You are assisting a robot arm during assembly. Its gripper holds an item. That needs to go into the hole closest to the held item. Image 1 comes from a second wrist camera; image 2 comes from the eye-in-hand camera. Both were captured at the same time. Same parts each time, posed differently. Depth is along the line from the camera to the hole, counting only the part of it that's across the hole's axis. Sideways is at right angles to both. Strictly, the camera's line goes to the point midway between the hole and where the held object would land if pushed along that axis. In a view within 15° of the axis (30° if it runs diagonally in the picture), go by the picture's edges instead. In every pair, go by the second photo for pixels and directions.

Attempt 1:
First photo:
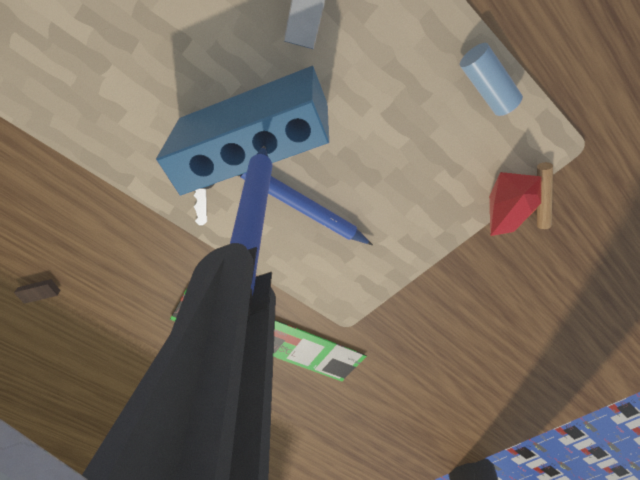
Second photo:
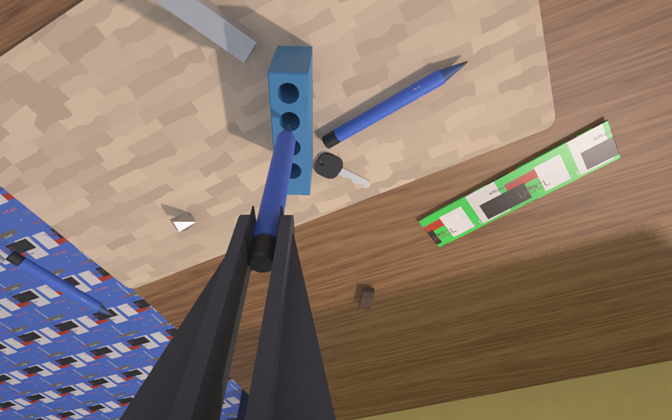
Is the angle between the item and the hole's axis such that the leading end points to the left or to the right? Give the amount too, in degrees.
0°
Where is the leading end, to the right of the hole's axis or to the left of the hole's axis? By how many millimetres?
0.0 mm
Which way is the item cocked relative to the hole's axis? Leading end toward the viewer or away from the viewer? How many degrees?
0°
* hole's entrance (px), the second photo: (289, 121)
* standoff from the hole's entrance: 4.8 mm

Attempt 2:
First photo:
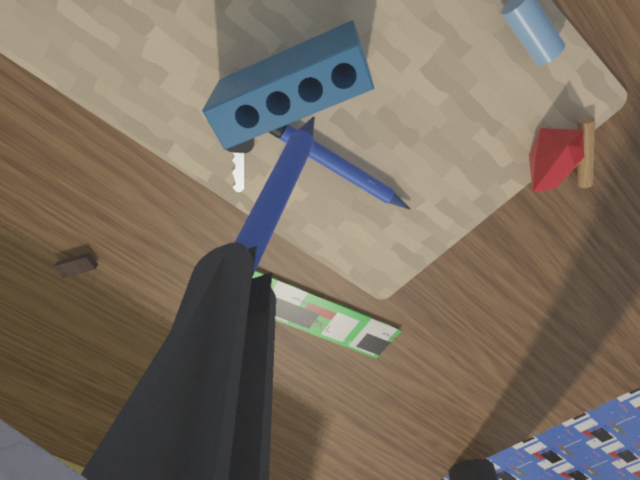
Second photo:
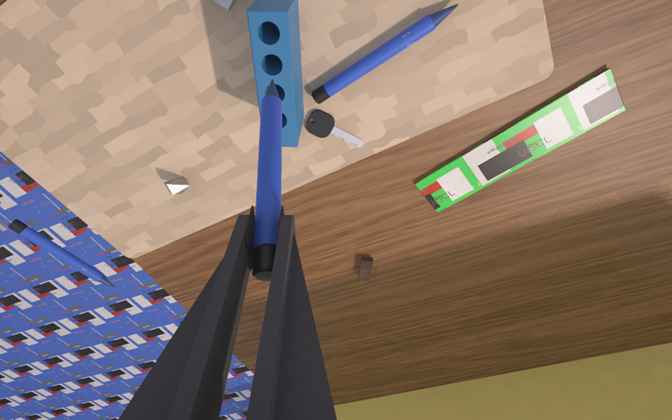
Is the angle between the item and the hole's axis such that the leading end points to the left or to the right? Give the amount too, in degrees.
left, 13°
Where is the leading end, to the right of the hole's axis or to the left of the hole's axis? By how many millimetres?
right, 3.7 mm
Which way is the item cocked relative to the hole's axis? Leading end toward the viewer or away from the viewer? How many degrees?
toward, 14°
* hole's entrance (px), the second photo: (272, 65)
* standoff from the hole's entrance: 27.3 mm

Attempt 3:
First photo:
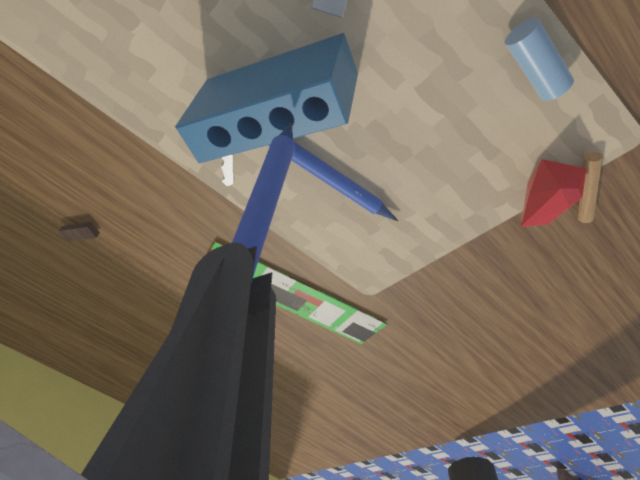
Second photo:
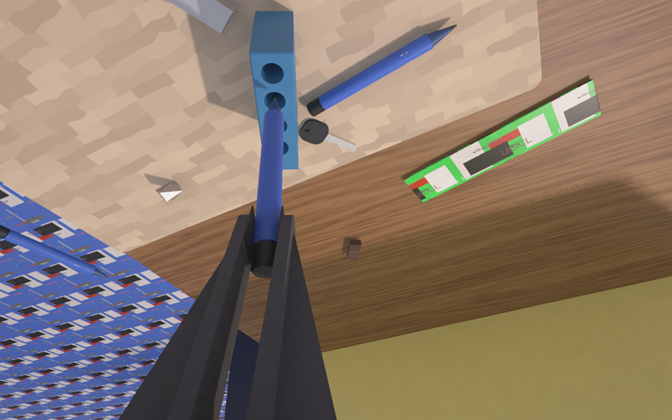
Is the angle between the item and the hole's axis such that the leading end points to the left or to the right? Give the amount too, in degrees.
0°
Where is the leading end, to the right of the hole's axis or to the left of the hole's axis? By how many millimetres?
right, 0.1 mm
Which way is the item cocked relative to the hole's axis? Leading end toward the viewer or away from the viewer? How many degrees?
0°
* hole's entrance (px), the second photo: (274, 101)
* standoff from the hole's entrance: 6.2 mm
